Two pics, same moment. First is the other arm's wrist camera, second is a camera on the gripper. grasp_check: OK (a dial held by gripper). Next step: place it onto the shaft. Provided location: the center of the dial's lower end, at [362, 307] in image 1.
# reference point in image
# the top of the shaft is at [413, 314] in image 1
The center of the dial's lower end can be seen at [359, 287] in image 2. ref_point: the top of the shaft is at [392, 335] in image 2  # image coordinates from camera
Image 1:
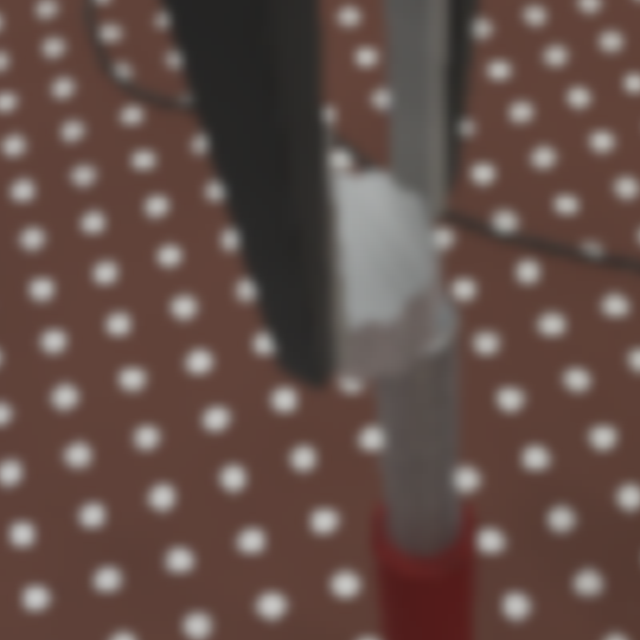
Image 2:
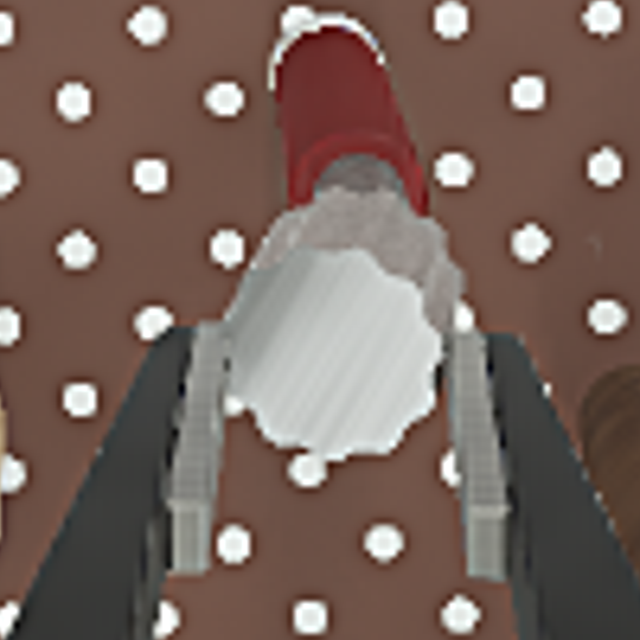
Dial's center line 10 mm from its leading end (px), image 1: [353, 263]
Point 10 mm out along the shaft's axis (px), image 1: [411, 249]
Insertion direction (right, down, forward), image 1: [0.01, 0.66, 0.75]
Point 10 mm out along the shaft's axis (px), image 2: [402, 376]
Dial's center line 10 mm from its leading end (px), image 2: [337, 336]
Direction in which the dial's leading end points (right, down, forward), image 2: [0.22, -0.13, 0.97]
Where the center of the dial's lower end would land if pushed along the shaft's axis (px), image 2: [357, 281]
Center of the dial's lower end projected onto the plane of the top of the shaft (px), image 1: [363, 317]
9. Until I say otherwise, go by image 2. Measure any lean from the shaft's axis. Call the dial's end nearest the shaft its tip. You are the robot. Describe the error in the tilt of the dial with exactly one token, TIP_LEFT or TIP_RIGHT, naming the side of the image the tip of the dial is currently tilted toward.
TIP_RIGHT
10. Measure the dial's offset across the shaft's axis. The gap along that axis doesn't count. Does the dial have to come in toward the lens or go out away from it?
out
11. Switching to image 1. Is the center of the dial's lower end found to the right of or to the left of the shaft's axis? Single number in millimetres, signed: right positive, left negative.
-4.7
